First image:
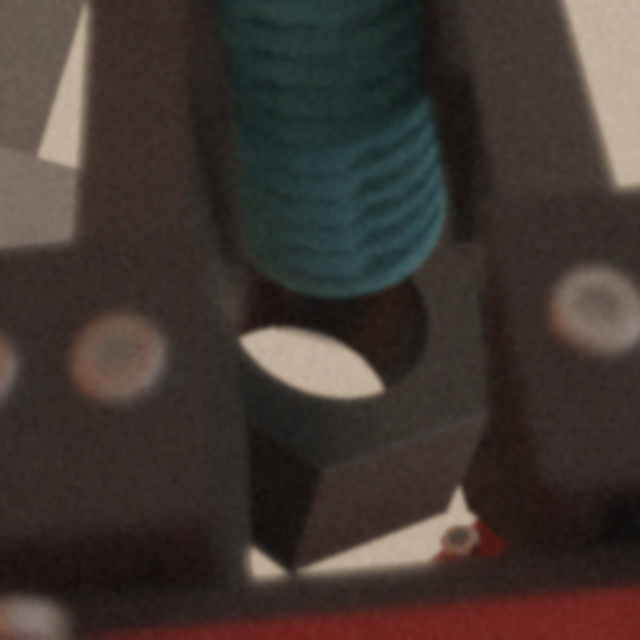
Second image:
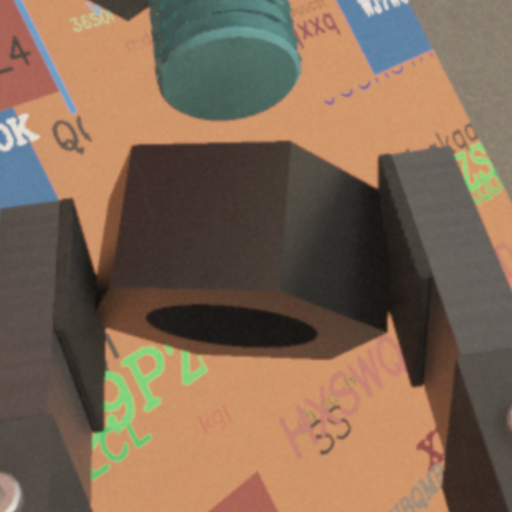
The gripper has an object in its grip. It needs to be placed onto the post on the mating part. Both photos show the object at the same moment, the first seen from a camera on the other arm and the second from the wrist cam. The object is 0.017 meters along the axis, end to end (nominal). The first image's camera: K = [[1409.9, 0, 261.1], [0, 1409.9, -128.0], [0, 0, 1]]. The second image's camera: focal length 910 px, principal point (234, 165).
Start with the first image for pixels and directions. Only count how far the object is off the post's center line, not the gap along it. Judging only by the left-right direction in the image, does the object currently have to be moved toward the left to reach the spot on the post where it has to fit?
No
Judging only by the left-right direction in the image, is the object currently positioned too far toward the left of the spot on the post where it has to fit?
Yes
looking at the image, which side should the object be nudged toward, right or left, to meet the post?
right
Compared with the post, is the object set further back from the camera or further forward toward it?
Further back
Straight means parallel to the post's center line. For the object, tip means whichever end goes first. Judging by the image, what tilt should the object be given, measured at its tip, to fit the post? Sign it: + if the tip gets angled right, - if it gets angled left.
-15.4°
